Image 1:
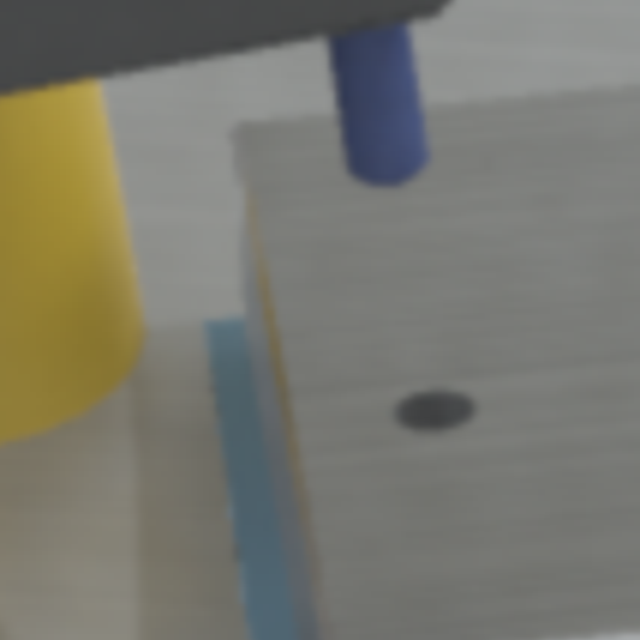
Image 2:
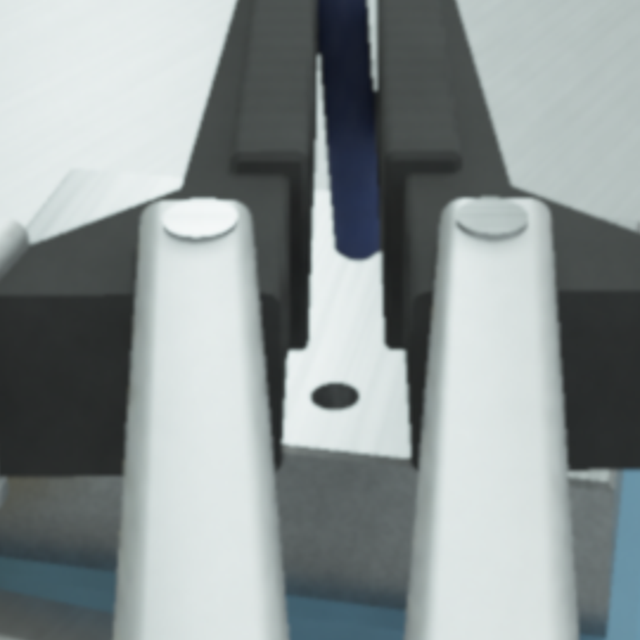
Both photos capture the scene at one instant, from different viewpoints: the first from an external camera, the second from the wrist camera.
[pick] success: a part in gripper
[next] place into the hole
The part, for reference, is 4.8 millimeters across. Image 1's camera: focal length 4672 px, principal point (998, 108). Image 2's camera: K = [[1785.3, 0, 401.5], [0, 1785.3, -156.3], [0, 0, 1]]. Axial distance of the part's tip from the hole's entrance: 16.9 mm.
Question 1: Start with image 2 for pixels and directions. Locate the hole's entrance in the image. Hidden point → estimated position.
(334, 396)
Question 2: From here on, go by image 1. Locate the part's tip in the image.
(389, 176)
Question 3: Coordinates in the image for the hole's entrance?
(434, 410)
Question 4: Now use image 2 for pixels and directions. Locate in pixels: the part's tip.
(359, 252)
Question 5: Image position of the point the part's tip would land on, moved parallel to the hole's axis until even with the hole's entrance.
(359, 411)
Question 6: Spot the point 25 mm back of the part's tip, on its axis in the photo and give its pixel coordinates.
(341, 7)
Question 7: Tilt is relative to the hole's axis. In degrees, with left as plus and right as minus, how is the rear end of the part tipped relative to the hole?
+3.7°
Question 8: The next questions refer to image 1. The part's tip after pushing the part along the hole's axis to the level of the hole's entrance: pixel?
(405, 437)
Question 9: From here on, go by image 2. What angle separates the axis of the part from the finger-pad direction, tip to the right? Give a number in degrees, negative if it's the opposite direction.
+3.7
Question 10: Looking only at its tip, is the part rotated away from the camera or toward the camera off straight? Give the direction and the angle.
Away from the camera, 4.0°
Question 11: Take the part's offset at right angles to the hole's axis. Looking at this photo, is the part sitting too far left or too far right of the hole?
It's sitting too far right.
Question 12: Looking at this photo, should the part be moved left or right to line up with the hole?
It should be moved left.
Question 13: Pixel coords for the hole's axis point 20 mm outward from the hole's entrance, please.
(334, 209)
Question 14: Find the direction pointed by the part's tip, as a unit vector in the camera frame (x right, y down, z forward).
[0.05, 0.94, 0.35]
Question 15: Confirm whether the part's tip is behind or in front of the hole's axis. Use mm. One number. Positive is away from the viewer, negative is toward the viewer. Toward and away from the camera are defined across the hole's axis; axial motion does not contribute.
-2.5
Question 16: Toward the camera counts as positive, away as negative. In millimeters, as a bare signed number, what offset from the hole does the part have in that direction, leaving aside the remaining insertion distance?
2.5
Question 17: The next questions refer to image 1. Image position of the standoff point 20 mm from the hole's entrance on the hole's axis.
(416, 102)
